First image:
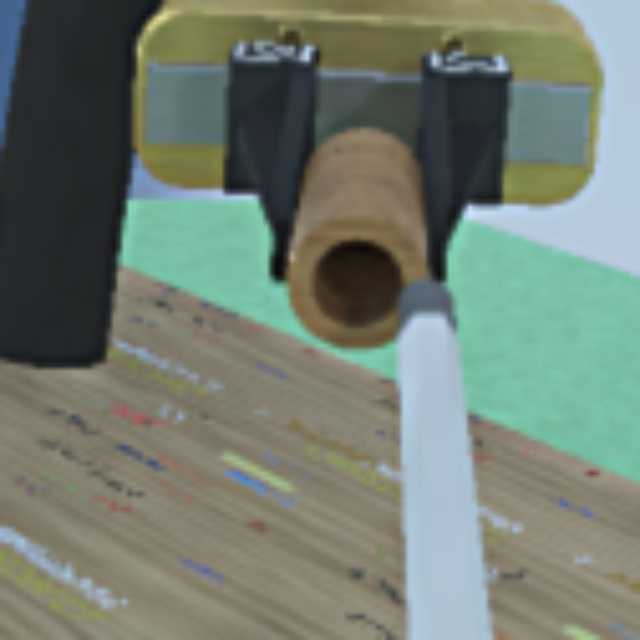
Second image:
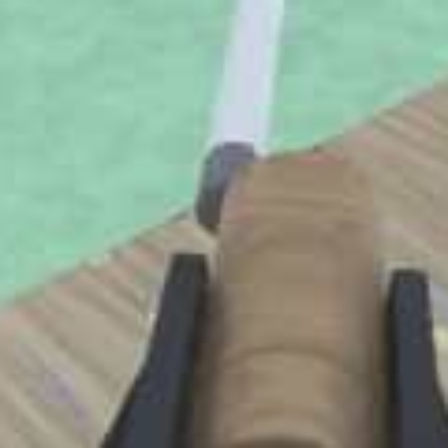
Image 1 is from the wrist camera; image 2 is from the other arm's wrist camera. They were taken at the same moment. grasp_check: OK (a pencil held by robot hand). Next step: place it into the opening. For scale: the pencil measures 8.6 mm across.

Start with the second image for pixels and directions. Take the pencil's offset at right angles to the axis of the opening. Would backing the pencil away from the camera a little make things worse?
Yes
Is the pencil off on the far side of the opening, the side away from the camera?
Yes
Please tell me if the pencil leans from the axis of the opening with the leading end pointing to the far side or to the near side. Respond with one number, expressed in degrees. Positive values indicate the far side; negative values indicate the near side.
-1.8
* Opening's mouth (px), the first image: [357, 283]
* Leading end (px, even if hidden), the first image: [425, 304]
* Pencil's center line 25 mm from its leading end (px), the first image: [430, 367]
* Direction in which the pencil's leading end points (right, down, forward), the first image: [-0.11, -0.43, 0.89]
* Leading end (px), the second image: [225, 214]
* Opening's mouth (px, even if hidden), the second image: [302, 220]
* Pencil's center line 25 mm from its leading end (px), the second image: [238, 133]
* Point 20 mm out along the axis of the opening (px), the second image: [308, 147]
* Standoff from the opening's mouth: 2.7 mm
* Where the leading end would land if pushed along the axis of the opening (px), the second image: [223, 225]
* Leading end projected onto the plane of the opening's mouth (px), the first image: [425, 298]
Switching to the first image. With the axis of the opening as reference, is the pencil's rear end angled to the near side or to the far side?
Far side
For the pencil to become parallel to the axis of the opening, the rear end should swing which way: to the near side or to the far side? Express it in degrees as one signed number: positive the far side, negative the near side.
-1.8
